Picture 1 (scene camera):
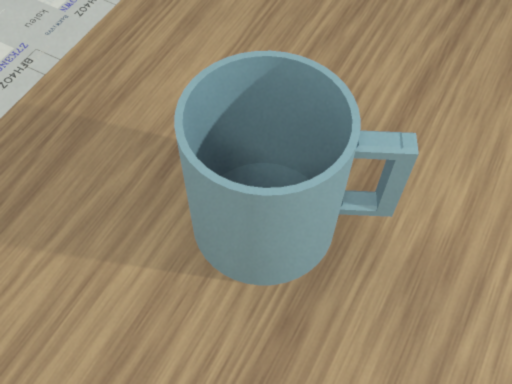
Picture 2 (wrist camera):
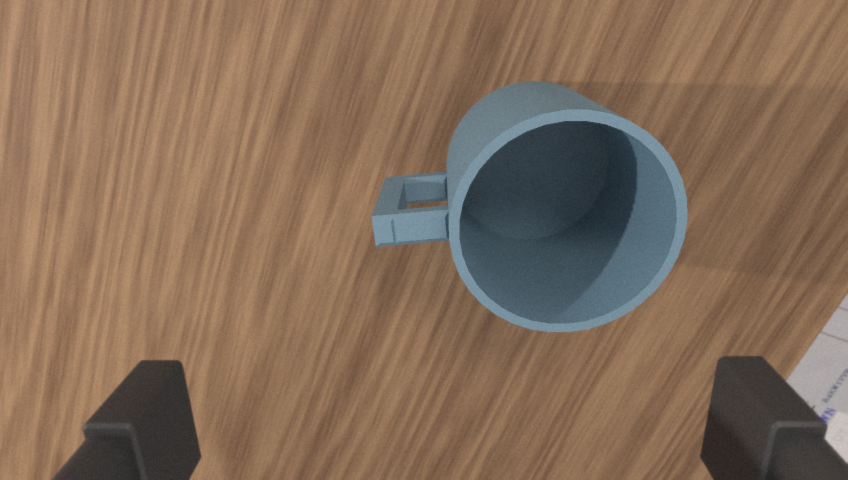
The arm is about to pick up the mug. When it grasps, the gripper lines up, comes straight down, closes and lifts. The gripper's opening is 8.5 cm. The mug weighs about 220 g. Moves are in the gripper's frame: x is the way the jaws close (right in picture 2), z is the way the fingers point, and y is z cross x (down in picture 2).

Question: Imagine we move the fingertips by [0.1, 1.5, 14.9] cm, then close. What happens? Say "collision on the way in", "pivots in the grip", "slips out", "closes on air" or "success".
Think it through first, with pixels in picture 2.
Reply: Open fingertips: [343, 215] and [548, 212]
Their height above the table: 4.5 cm
Way in: clear.
The fingers overlap it by 4.4 cm from their tips.
Width at the pads: 3.5 cm
Once gripped, the pads press on it head-on.
Weight: about 220 g
Center of mass: [527, 188], 4.2 cm horizontally from the middle of where it's gripped
The pads can hold that.
Answer: success
